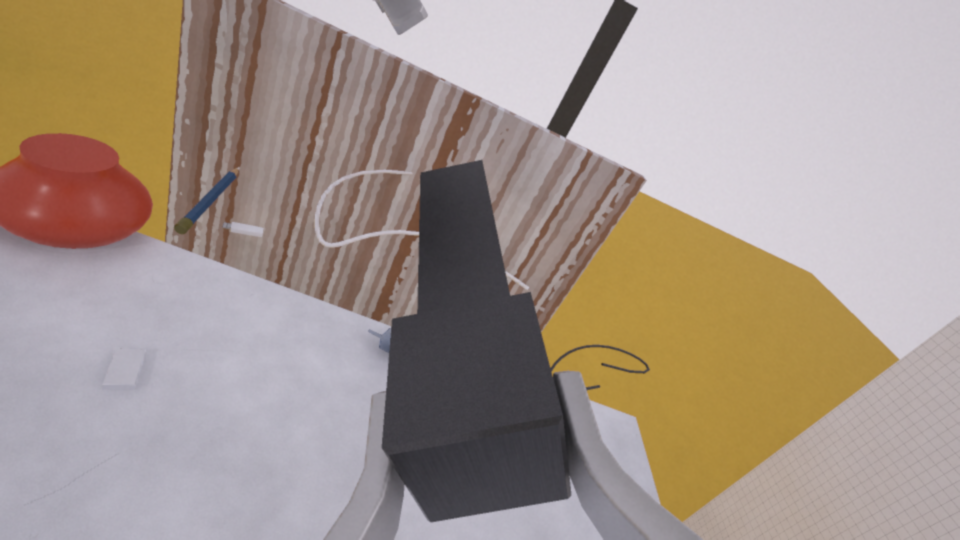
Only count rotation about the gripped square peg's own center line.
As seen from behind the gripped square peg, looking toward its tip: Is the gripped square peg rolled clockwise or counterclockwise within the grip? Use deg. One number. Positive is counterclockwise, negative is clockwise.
6.9
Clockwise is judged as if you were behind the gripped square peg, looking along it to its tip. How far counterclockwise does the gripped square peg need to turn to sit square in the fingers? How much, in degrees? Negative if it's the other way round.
-6.9
